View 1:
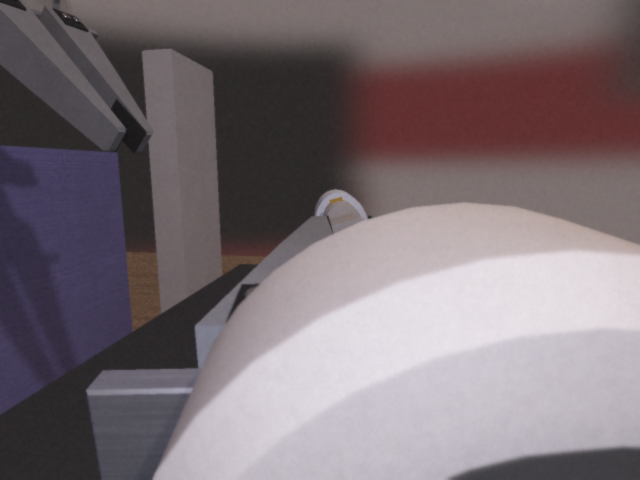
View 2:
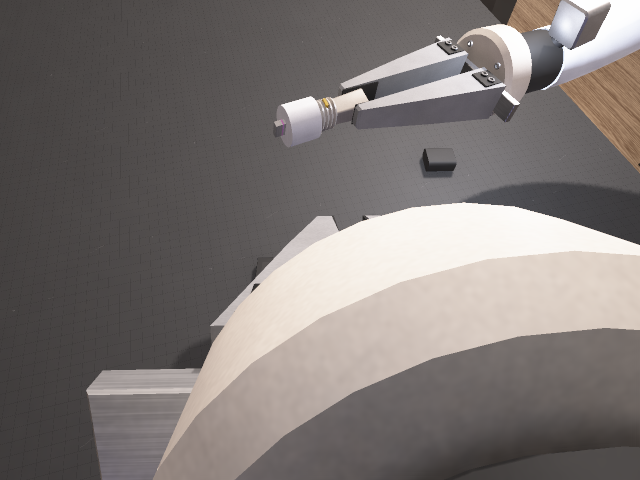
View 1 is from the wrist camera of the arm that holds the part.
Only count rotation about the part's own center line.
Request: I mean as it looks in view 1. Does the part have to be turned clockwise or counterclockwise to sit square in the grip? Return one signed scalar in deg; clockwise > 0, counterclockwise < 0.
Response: 15
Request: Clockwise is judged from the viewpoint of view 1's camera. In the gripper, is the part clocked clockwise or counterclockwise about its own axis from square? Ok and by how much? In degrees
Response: Counterclockwise, 15°
